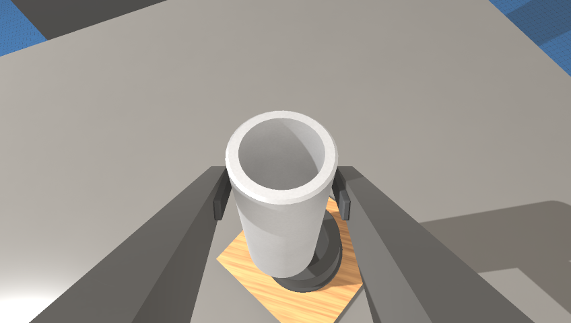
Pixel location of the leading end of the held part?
(281,244)

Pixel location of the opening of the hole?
(298,237)

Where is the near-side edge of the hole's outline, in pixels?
(309,266)

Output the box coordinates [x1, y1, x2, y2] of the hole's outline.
[269, 209, 328, 268]

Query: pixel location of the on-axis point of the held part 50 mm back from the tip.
(281,204)

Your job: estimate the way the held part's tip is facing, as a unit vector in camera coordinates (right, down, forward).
[0.00, 0.52, 0.85]

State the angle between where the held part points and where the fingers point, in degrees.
53°

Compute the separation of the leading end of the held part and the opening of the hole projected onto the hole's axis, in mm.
22.4 mm

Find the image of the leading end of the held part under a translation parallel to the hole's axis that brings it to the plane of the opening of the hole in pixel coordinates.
(286,254)

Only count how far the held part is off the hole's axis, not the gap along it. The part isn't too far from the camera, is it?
No, it isn't.

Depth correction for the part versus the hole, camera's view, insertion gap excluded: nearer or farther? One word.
farther

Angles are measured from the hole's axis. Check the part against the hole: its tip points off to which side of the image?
Left
